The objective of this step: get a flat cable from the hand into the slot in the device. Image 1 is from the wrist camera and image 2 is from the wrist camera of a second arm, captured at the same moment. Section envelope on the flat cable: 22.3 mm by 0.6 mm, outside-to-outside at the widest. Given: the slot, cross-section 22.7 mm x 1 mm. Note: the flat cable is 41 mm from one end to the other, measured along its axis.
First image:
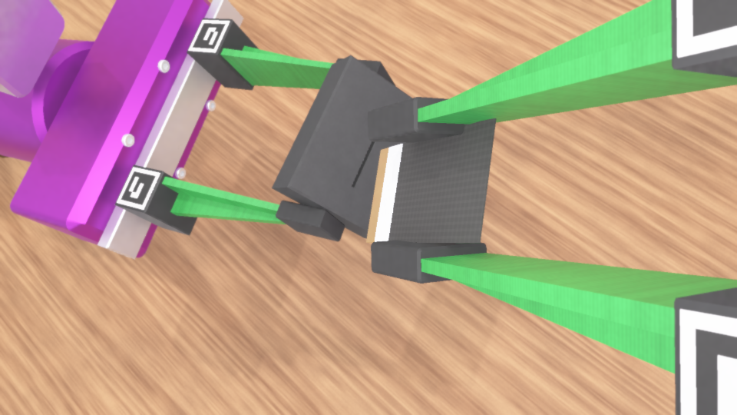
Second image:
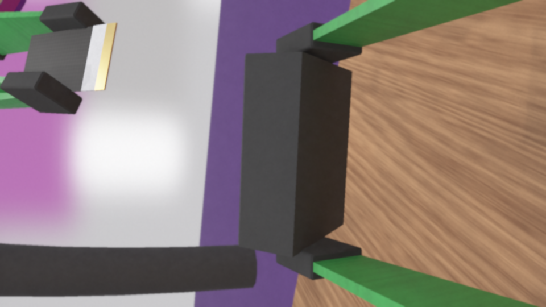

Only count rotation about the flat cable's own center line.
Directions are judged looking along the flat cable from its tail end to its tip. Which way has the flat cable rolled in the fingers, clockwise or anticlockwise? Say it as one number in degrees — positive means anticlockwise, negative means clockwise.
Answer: -14
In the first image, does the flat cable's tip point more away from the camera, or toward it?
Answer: Away
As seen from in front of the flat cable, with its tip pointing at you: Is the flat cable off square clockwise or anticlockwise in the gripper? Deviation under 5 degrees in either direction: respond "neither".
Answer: Anticlockwise
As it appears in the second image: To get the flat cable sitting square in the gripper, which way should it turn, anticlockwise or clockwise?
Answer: Clockwise
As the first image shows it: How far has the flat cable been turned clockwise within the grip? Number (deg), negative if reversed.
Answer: 14
